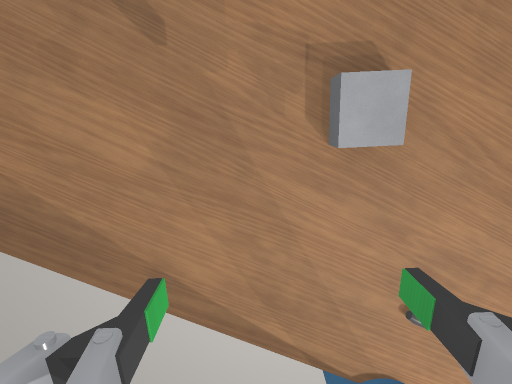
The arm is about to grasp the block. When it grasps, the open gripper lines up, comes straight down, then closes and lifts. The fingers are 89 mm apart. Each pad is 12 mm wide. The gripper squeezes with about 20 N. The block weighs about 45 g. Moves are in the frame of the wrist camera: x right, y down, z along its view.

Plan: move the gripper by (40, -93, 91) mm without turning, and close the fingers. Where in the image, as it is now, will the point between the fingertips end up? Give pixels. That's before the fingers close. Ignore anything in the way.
(324, 114)

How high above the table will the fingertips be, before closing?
5 mm

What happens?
A finger hits the block on the way in.
